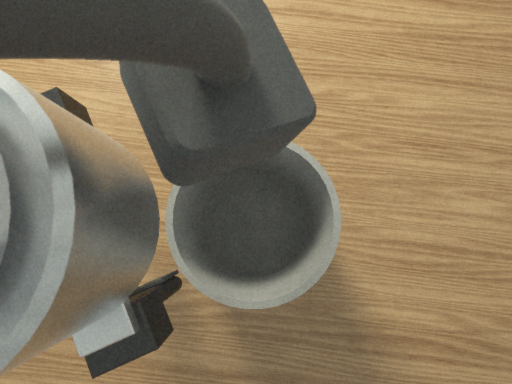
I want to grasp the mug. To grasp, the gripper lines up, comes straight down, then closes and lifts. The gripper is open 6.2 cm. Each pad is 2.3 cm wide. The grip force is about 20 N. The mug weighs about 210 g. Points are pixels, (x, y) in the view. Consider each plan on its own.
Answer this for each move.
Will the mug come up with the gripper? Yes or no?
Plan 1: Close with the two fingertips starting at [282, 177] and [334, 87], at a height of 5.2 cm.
Yes
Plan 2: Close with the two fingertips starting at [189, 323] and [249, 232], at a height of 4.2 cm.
Yes
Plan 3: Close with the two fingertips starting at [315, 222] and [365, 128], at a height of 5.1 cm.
No
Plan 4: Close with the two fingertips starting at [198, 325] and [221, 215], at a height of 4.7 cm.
Yes
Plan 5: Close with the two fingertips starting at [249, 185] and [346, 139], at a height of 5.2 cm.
Yes
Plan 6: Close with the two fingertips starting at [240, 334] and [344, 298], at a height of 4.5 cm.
No
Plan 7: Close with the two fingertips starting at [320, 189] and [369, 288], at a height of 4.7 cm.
No
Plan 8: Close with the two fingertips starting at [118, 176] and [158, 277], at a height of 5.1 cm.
No
